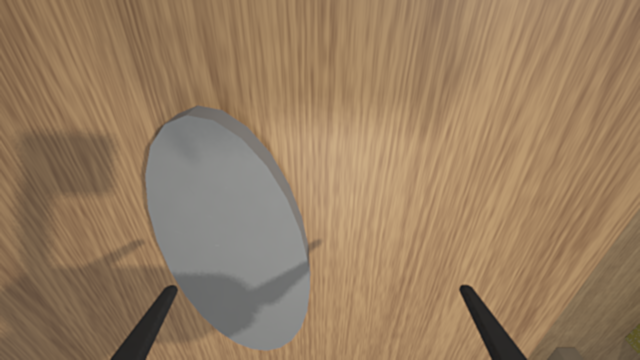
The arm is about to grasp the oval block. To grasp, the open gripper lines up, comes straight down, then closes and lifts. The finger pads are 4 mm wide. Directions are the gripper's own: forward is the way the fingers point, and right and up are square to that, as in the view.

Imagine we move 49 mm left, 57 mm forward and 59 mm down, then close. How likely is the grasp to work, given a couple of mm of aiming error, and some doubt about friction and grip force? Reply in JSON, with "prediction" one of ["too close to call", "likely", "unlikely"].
{"prediction": "too close to call"}
